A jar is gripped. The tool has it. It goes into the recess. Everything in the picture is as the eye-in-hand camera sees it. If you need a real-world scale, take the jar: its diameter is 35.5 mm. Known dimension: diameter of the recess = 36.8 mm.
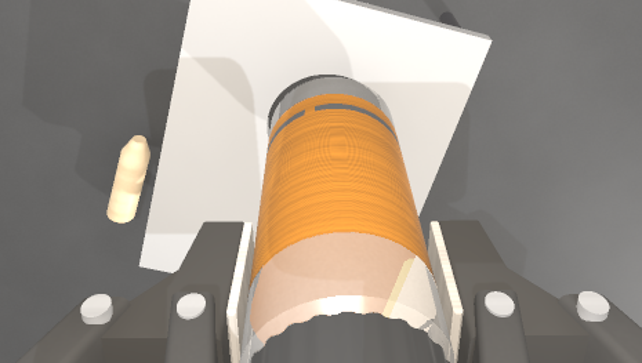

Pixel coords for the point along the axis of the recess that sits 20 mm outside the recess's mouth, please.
(327, 167)
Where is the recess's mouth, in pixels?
(326, 128)
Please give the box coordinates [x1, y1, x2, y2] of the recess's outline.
[267, 74, 386, 177]
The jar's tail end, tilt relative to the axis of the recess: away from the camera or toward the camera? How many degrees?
0.7° away
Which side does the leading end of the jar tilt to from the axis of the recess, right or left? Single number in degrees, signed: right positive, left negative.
-1.3
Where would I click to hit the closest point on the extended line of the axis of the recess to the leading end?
(327, 140)
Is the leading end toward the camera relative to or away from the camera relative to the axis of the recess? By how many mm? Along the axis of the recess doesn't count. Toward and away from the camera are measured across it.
4 mm toward
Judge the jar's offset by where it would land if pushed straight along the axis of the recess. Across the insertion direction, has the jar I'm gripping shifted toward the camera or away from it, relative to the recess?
It has shifted toward the camera.
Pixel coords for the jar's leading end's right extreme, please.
(385, 127)
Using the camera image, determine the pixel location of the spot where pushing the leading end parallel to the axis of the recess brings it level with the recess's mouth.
(331, 116)
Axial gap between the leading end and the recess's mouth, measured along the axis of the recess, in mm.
7 mm
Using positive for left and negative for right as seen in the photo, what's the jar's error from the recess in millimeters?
-1 mm
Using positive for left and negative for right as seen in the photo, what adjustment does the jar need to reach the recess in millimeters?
+1 mm
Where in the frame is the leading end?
(331, 128)
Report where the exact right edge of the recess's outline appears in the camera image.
(386, 127)
